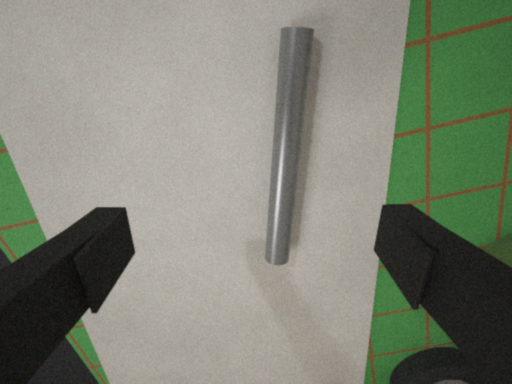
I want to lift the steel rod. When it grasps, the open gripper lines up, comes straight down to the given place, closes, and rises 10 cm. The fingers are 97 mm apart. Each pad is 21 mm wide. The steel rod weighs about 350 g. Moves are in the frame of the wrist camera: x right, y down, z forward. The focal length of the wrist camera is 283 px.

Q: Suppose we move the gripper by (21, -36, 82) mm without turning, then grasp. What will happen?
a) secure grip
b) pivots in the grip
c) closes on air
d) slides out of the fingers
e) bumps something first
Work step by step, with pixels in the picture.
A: Open fingertips: (214, 161) and (355, 160)
Their height above the table: 8 mm
Way in: clear.
The fingers overlap it by 11 mm from their tips.
Width at the pads: 19 mm
Once gripped, the pads press on it head-on.
Weight: about 350 g
Center of mass: (285, 162), 0 mm horizontally from the middle of where it's gripped
The pads can hold that.
Answer: a

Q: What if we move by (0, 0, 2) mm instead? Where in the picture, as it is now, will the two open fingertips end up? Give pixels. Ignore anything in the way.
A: (133, 229) and (375, 227)

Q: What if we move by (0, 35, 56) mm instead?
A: (172, 276) and (336, 274)

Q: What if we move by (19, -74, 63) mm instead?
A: (206, 96) and (364, 95)

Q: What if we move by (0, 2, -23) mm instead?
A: (99, 245) and (407, 242)

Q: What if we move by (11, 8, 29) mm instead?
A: (179, 237) and (374, 235)
